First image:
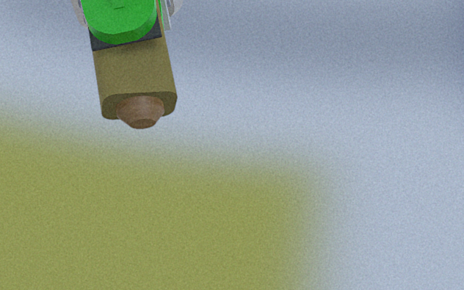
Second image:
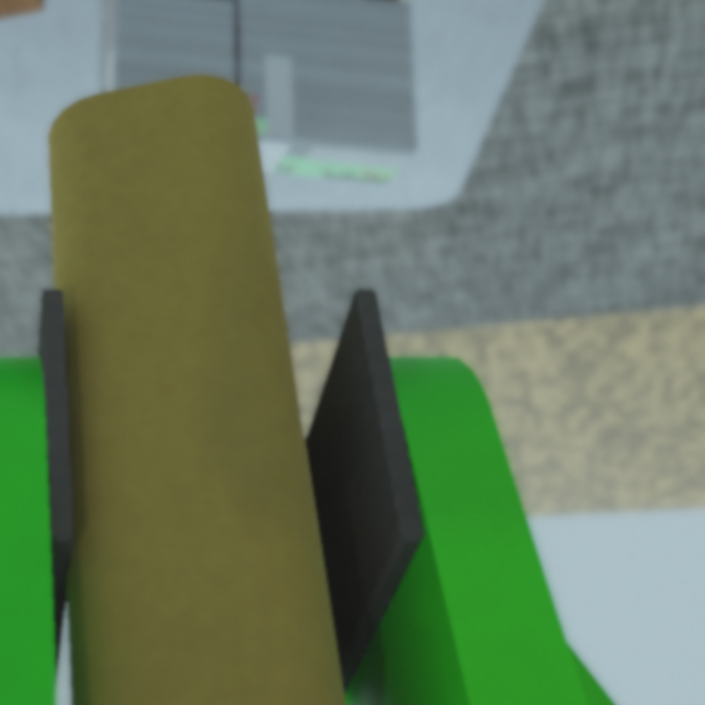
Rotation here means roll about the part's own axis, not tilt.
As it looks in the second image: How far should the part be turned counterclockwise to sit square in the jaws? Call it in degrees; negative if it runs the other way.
-15
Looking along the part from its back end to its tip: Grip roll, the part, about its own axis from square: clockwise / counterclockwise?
counterclockwise
